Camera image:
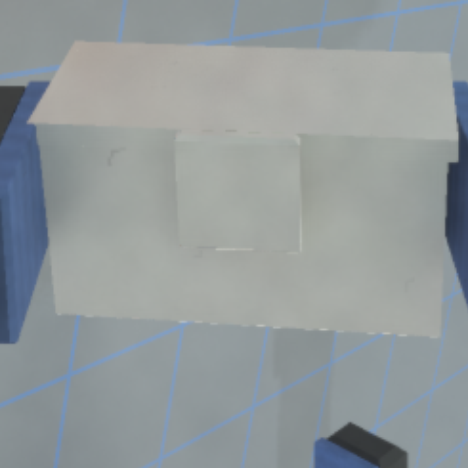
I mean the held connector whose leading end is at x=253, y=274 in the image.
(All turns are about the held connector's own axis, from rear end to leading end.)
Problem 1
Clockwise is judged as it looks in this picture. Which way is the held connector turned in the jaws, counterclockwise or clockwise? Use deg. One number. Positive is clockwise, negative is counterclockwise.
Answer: +7
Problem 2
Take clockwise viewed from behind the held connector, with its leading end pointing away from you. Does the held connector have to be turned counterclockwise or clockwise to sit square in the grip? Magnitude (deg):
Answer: Counterclockwise, 7°
